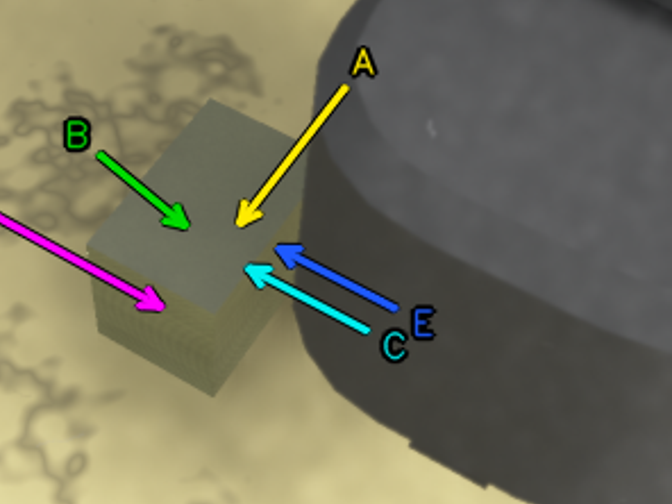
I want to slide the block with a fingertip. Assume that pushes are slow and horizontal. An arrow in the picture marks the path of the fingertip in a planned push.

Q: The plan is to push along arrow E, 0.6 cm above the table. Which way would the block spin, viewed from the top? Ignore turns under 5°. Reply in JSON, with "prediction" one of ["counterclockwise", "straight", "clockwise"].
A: {"prediction": "counterclockwise"}

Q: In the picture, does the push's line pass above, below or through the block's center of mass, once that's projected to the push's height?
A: Above it

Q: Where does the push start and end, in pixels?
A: From [394, 308] to [279, 248]
